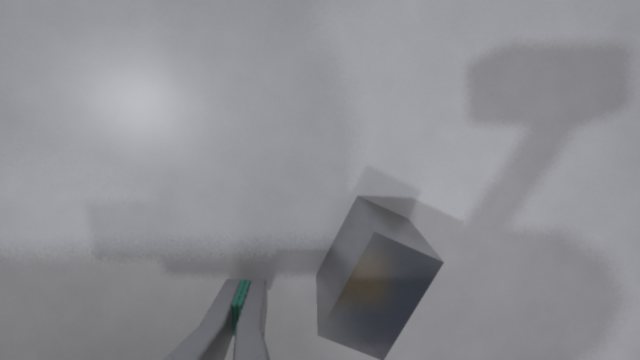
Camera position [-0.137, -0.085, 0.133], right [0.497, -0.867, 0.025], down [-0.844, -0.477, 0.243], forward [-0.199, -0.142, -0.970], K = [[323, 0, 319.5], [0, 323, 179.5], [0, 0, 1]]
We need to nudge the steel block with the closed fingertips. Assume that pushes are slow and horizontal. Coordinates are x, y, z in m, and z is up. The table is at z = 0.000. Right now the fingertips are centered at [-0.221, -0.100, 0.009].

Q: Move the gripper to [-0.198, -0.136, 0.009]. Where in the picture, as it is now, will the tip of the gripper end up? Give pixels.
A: [344, 287]

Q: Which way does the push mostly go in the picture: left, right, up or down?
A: right

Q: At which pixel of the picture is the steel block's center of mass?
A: [369, 269]

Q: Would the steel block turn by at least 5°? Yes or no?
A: Yes
